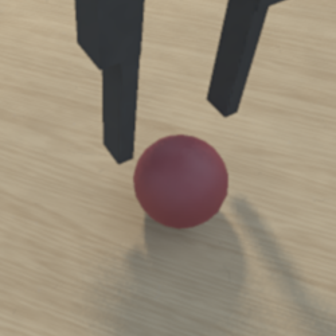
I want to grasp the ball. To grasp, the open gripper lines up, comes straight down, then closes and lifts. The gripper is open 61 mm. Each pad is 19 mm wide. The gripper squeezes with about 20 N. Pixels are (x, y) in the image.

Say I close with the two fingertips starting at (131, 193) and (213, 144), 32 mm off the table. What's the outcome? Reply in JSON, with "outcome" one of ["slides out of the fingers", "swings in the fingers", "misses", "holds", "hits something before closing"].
{"outcome": "holds"}
